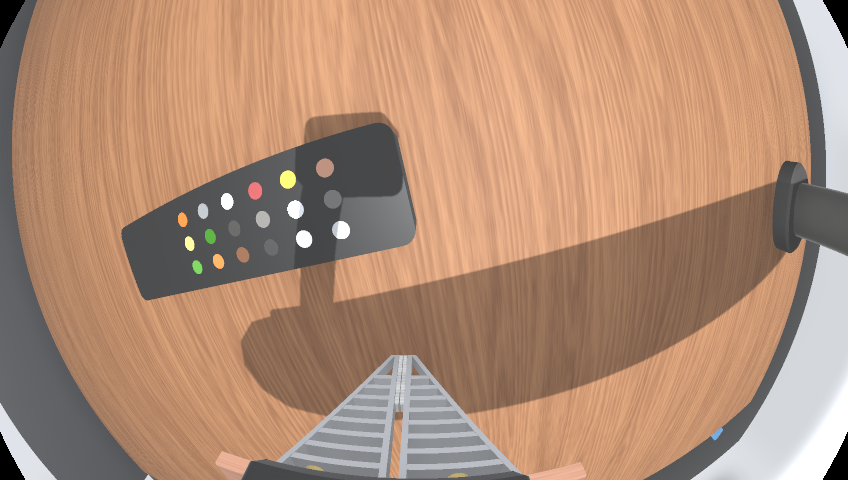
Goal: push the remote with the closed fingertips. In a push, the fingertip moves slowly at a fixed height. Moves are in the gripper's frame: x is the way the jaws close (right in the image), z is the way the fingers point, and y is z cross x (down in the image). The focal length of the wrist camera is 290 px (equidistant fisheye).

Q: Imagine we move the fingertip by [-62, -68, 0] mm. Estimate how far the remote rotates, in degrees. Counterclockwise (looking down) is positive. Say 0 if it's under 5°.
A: 15

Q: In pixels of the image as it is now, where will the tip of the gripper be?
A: [253, 215]
